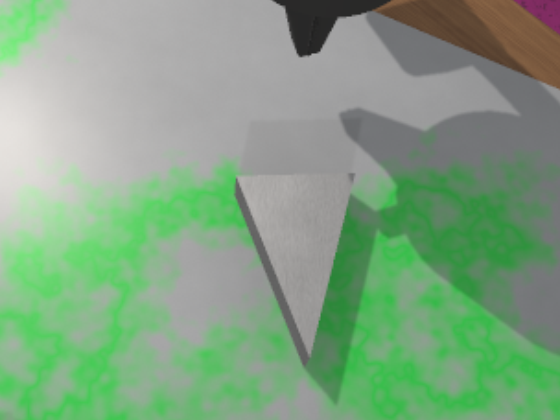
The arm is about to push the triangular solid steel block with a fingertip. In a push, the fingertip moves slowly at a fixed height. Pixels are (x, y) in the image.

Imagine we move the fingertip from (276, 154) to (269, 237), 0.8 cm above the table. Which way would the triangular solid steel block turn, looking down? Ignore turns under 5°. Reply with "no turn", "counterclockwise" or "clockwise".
counterclockwise
